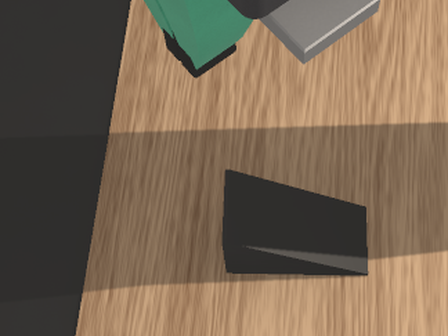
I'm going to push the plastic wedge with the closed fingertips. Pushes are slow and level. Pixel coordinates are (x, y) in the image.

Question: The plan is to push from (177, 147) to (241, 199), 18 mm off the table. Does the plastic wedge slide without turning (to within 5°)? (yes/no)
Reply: yes
